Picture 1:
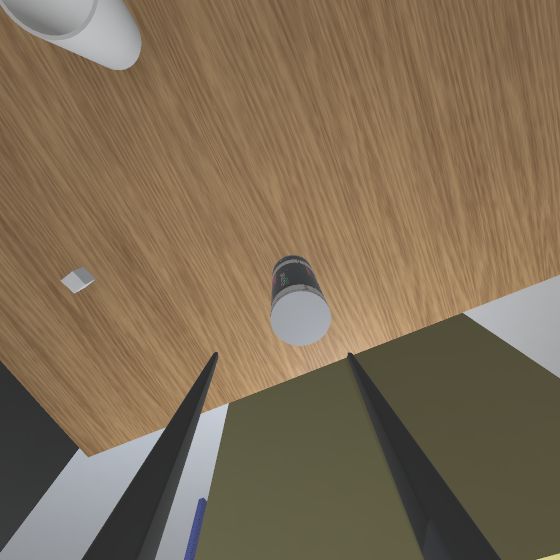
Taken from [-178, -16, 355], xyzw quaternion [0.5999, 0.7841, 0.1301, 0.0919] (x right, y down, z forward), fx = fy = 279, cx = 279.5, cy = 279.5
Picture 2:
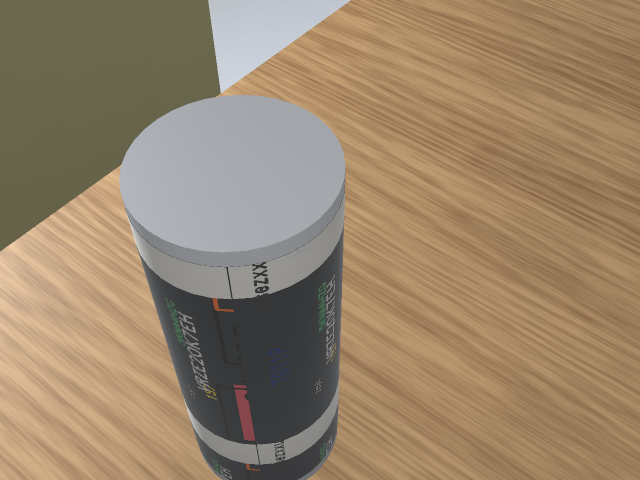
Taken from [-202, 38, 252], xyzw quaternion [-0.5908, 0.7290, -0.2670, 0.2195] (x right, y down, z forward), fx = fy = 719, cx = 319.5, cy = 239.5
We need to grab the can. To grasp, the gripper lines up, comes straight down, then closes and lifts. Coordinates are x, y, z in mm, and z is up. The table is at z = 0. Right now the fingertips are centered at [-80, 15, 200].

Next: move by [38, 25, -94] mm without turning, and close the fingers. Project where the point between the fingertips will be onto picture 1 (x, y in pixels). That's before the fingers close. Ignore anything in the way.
[294, 339]

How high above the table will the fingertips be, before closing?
107 mm

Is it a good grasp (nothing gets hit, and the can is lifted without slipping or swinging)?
No.

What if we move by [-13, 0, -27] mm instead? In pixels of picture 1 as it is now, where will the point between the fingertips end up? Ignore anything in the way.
[287, 318]

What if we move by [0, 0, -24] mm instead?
[282, 336]

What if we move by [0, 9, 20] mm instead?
[298, 378]

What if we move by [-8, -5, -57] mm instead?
[278, 306]
